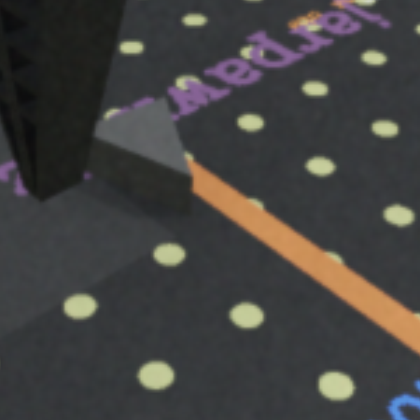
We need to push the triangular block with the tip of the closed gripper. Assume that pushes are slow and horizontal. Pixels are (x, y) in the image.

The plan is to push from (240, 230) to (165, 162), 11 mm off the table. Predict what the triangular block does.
It slides along with almost no turn.
